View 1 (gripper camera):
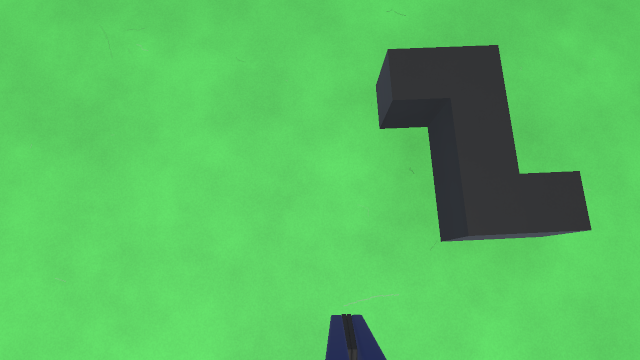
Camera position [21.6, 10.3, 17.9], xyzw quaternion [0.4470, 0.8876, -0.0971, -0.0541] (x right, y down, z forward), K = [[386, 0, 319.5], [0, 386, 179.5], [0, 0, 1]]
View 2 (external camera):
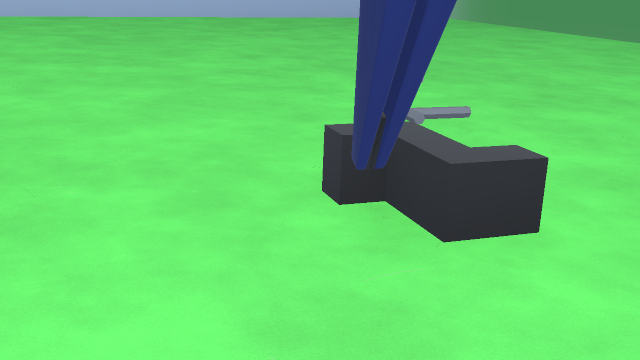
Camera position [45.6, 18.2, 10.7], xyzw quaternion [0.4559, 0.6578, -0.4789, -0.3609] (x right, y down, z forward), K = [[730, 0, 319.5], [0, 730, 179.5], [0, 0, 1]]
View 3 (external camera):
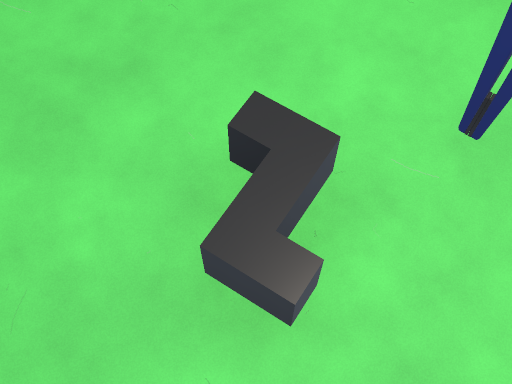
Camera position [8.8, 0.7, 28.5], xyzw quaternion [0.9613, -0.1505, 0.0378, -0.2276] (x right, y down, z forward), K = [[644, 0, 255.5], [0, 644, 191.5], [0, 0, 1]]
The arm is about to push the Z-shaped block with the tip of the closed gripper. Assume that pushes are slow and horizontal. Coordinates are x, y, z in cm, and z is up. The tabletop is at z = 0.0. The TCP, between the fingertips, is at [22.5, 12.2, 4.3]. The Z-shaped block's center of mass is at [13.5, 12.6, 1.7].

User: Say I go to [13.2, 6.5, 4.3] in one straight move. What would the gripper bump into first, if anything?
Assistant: Nothing
